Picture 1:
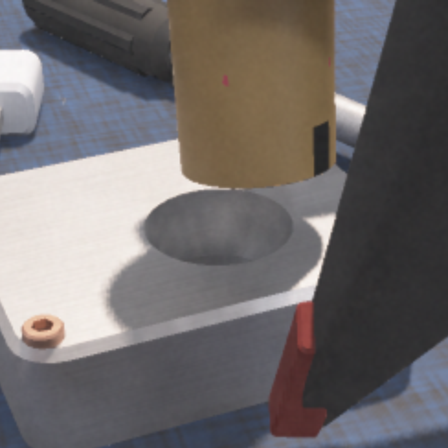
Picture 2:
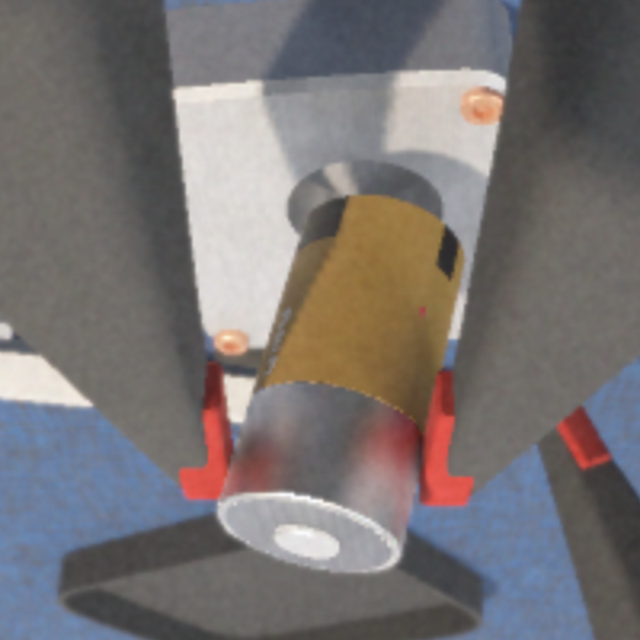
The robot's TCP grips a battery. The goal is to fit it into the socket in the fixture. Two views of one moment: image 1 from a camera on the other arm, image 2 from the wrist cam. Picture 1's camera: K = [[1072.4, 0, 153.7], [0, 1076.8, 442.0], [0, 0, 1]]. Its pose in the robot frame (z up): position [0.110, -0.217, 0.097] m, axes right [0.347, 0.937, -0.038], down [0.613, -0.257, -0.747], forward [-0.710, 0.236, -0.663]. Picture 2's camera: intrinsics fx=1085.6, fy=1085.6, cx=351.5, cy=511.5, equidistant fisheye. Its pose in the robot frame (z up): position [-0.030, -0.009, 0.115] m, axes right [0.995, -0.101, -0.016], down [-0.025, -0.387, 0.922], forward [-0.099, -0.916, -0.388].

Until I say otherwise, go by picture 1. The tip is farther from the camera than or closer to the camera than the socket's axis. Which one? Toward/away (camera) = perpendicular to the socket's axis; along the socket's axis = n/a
closer

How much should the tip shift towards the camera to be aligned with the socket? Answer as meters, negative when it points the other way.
-0.001

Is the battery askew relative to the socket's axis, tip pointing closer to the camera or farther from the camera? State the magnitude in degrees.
closer, 11°

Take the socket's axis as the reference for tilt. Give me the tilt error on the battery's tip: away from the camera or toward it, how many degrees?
Toward the camera, 11°

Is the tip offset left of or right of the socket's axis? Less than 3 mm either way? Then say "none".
right

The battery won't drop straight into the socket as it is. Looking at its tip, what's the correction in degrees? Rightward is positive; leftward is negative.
-4°
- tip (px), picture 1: (257, 166)
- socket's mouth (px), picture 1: (218, 225)
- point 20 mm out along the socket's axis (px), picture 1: (218, 117)
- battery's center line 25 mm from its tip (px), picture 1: (250, 7)
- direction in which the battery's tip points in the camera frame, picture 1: [0.09, 0.86, 0.50]
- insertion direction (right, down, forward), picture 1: [0.04, 0.75, 0.66]
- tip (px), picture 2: (383, 246)
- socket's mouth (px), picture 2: (364, 211)
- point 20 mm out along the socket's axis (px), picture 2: (363, 310)
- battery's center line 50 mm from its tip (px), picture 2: (307, 537)
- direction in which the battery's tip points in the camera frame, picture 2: [0.22, -0.90, 0.37]
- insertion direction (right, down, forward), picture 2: [0.02, -0.92, 0.39]
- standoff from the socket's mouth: 0.012 m
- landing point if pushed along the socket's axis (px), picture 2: (383, 189)
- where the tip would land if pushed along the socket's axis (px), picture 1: (256, 227)
